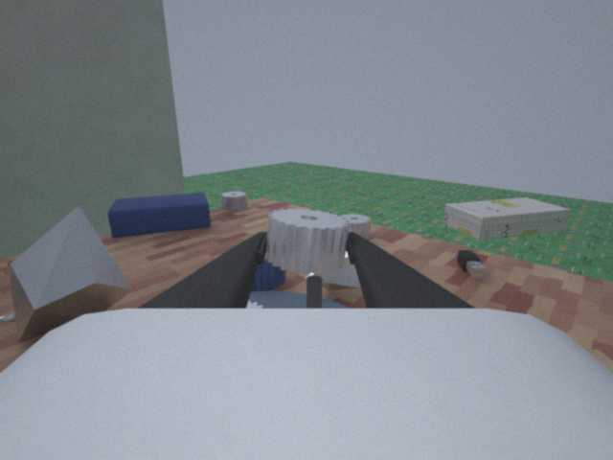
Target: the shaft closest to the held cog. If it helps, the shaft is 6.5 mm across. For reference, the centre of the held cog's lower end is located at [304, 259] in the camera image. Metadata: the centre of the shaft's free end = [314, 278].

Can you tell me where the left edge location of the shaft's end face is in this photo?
[306, 278]
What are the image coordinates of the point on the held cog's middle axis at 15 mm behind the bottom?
[308, 222]
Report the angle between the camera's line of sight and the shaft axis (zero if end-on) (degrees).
63°
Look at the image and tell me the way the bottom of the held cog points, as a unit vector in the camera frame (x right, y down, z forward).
[-0.10, 0.96, 0.26]
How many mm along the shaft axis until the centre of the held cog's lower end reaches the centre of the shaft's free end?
9.3 mm
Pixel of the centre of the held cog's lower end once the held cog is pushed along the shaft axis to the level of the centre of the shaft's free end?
[304, 280]
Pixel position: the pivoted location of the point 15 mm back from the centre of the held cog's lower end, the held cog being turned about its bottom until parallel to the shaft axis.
[304, 223]
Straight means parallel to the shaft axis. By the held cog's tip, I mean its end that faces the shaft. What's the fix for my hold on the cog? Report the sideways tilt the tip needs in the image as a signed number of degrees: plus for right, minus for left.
6°
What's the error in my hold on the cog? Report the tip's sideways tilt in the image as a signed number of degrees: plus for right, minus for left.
-6°
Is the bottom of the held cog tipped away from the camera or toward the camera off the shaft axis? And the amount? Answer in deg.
toward, 4°
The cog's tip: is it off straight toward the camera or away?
Toward, by 4°.
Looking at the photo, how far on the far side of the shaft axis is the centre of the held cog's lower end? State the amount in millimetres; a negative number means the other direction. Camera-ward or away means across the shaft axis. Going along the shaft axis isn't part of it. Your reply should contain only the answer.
-1.0
